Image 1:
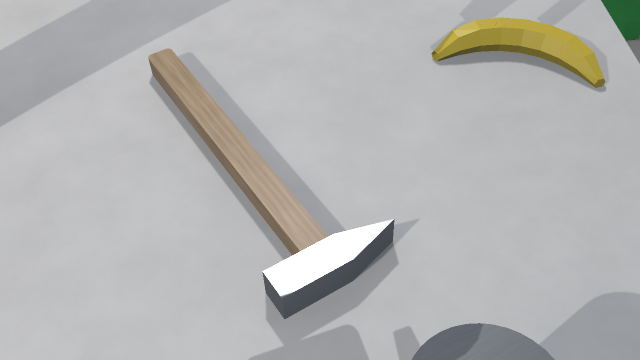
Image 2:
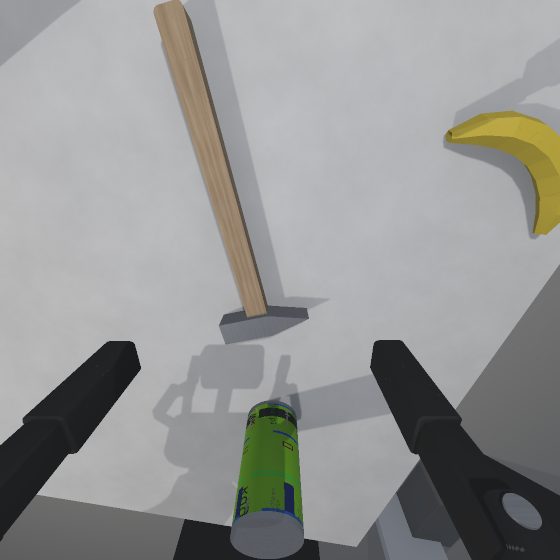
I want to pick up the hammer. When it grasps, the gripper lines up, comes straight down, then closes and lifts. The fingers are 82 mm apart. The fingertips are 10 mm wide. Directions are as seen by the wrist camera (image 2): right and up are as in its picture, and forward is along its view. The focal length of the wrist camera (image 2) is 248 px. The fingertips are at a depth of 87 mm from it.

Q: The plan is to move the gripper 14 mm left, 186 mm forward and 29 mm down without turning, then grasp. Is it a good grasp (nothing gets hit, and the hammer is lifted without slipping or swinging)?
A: No

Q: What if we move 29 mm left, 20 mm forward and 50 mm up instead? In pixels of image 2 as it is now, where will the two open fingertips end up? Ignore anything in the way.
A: (97, 226) and (286, 224)

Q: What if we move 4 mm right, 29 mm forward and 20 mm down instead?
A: (182, 379) and (357, 379)

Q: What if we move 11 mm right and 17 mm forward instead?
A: (188, 343) and (383, 342)

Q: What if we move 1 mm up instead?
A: (138, 351) and (371, 350)

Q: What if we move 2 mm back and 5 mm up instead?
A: (135, 342) and (373, 341)

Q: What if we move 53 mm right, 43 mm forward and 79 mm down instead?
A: (285, 479) and (441, 479)

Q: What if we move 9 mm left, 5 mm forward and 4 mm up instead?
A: (122, 340) and (342, 339)
